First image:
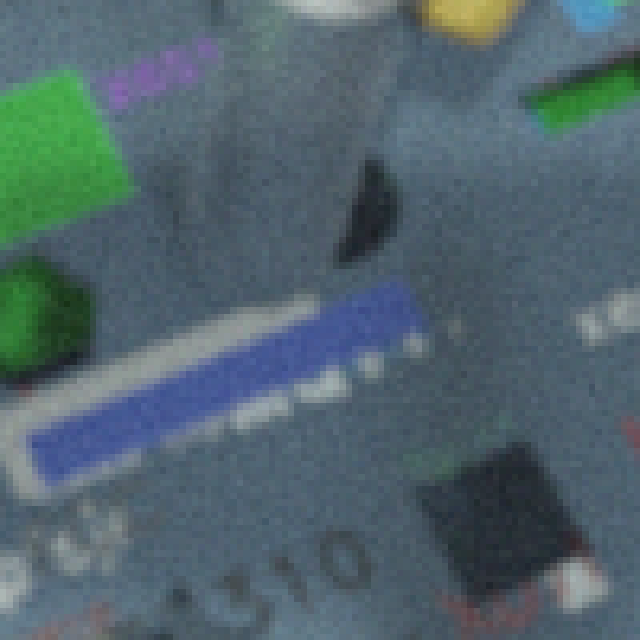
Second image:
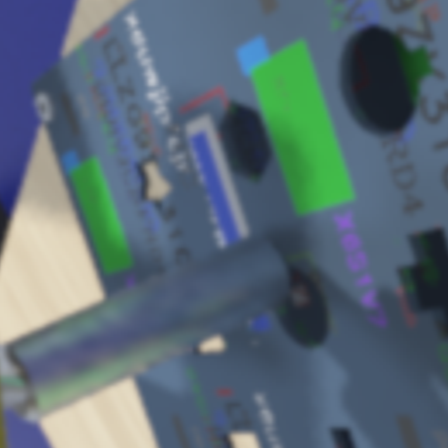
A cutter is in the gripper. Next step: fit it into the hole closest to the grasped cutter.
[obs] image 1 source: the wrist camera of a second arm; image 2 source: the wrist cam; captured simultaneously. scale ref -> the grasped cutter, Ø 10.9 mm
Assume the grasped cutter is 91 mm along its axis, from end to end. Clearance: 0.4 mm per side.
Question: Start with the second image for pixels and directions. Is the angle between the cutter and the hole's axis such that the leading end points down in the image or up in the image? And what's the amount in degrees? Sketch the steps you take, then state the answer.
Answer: Leading end at [270, 268]
30 mm back along its center line: [82, 353]
If it were straight, that would be at [80, 343]
The difference has a component of 10.1 px down in the image
At about 7.71 px/mm, that's 10.1 / 7.71 = 1.3 mm
Its back end leans asin(1.3 / 30) = 2° that way, so its leading end points up in the image
Answer: 2 degrees up
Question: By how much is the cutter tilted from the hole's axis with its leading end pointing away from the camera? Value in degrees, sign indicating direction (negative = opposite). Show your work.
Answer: If it were straight, the cutter would be seen about 57° from end-on
It's seen about 58° from end-on
Its back end leans 58 - 57 = 1° away from the camera, so its leading end points towards the camera
Answer: -1
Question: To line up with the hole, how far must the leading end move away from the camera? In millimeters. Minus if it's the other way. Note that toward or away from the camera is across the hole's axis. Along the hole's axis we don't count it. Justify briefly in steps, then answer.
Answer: The second image: leading end at [270, 268], hole at [299, 308]
The first image: leading end at [257, 248], hole at [320, 198]
Let g be the gap along the axis, d the offset away from the second image's camera, and s the offset downward in the second image
s ≈ -6.5 mm
In the second image it looks 1.6 mm out along the axis: 0.83 g + 0.56 d + 0.01 s = 1.6
In the first image it looks -4.3 mm out along the axis: 0.48 g - 0.65 d + 0.59 s = -4.3
Solving: g = 1.0 mm, d = 1.5 mm
Answer: -1.5
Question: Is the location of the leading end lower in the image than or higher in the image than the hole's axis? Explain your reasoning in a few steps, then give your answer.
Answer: Leading end at [270, 268], hole at [299, 308]
Gap along the axis ≈ 1.0 mm
Pushed straight in, it lands at [275, 266]
Its miss has a component of 47.8 px up in the image
Scale that way ≈ 7.33 px/mm
Offset = 47.8 / 7.33 = 6.5 mm
Answer: higher
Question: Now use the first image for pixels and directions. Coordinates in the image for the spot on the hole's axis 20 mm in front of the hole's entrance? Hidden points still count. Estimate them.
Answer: [345, 55]
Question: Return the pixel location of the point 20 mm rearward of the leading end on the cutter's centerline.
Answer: [291, 108]
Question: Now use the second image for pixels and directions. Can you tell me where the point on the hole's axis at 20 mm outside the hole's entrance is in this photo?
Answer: [176, 359]
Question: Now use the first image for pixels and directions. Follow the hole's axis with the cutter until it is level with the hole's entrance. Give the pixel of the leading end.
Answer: [256, 254]
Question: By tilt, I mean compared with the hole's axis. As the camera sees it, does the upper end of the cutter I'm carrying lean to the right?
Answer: Yes
